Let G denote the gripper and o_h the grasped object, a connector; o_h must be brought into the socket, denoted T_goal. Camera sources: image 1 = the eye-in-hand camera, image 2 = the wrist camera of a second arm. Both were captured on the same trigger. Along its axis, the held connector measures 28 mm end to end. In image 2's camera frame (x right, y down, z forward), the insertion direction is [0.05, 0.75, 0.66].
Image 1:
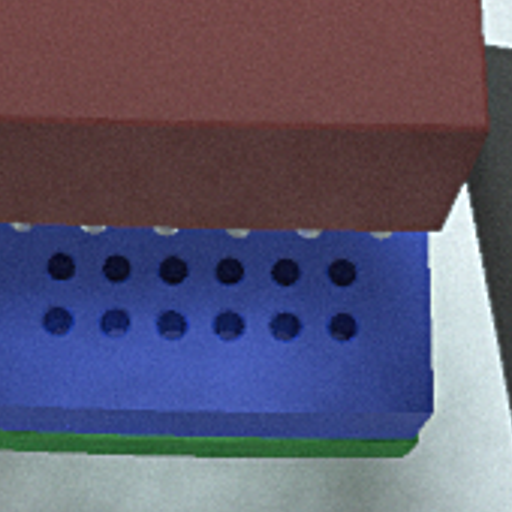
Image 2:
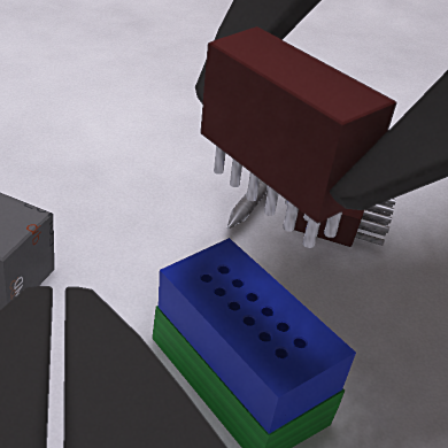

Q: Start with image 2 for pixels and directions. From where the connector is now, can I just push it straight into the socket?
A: Yes. It's lined up and straight, so slide it straight in.
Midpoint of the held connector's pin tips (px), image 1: (202, 189)
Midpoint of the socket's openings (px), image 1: (200, 296)
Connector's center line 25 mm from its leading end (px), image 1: (205, 52)
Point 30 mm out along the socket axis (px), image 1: (202, 193)
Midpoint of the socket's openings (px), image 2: (250, 308)
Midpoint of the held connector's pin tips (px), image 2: (270, 200)
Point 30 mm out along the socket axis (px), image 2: (269, 205)
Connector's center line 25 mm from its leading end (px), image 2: (292, 84)
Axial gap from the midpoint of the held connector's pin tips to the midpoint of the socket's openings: 31 mm
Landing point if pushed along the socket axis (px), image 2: (251, 307)
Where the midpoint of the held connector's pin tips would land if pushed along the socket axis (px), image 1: (200, 297)
